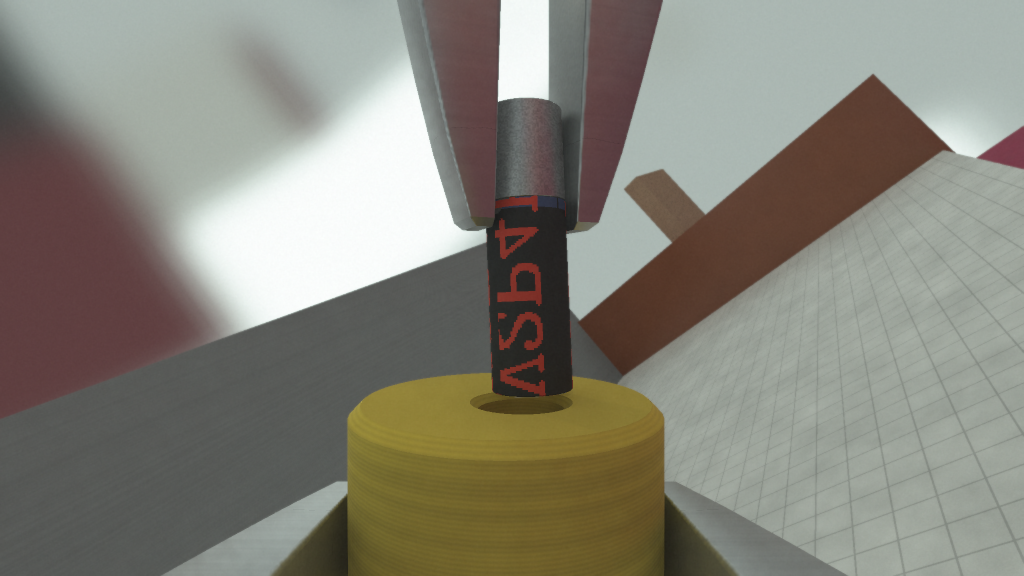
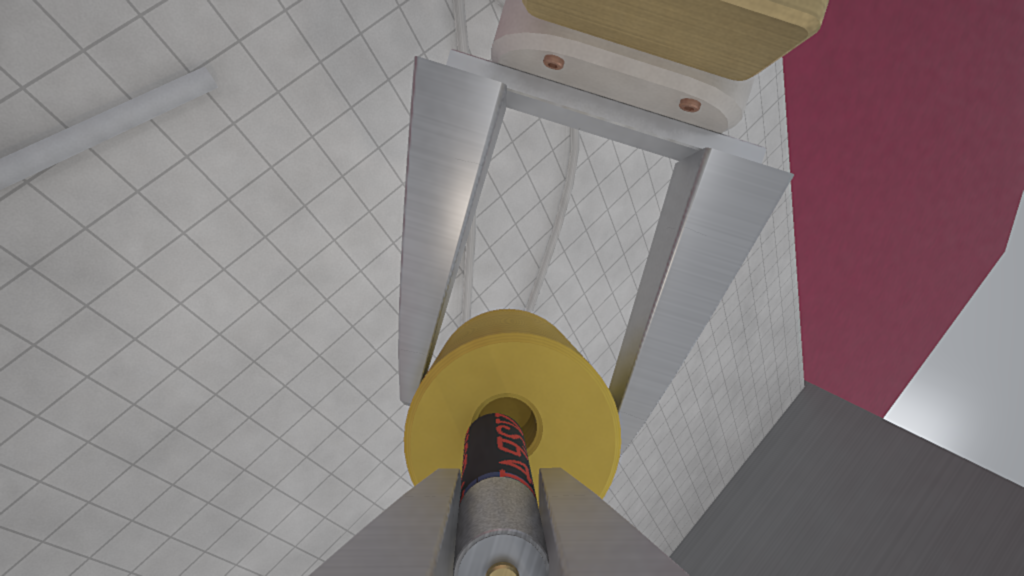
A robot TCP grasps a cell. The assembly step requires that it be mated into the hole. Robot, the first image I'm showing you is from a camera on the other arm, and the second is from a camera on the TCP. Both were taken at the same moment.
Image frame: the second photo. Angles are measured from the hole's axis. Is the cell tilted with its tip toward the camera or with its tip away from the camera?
It's tilted 3° with its tip toward the camera.
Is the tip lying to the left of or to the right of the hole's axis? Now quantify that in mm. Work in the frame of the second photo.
3 mm left
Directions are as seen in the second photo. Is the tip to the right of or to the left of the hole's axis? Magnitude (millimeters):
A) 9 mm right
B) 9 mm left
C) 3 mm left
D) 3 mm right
C
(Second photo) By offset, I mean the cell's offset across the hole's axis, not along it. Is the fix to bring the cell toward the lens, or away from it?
Toward the lens, 3 mm.
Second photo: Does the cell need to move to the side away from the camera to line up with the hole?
No
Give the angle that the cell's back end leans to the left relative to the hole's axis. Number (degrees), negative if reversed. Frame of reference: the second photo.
-1
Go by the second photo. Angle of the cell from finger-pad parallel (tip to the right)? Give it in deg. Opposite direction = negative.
-2
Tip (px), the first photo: [532, 390]
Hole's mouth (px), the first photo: [521, 401]
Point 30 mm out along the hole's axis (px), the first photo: [521, 225]
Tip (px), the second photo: [494, 441]
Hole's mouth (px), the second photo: [506, 428]
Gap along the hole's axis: 1 mm
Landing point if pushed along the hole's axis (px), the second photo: [494, 439]
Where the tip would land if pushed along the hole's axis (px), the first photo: [532, 396]
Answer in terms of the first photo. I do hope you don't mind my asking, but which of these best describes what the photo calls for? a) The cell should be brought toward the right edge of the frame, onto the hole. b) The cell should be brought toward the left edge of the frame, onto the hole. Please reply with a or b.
b
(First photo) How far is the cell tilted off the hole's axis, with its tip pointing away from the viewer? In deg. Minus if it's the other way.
-2
